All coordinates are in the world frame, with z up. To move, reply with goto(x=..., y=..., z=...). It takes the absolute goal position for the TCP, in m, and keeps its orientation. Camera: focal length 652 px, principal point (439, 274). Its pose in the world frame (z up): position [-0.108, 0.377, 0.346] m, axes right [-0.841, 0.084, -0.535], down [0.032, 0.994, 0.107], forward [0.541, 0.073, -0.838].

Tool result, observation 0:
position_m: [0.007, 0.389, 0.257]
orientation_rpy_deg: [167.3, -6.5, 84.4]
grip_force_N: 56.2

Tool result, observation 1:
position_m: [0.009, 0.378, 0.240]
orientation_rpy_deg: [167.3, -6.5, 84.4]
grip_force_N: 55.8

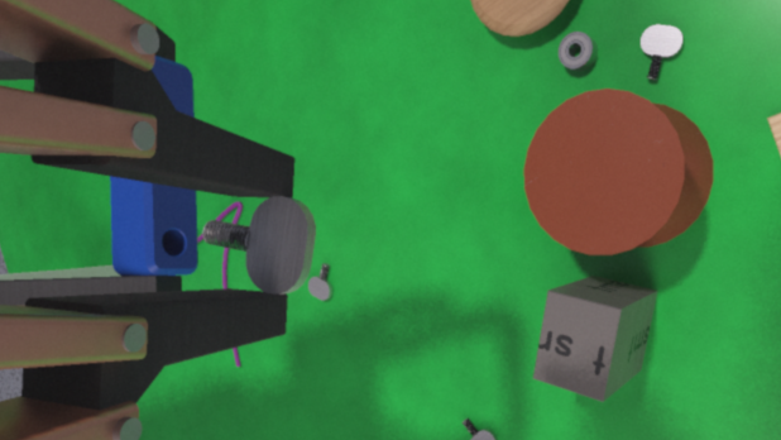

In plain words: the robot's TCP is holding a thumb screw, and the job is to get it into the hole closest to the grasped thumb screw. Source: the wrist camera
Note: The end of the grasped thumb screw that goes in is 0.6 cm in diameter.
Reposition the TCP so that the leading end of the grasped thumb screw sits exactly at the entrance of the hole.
goto(x=0.036, y=0.380, z=0.231)

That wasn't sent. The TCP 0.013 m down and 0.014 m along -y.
goto(x=0.009, y=0.364, z=0.227)
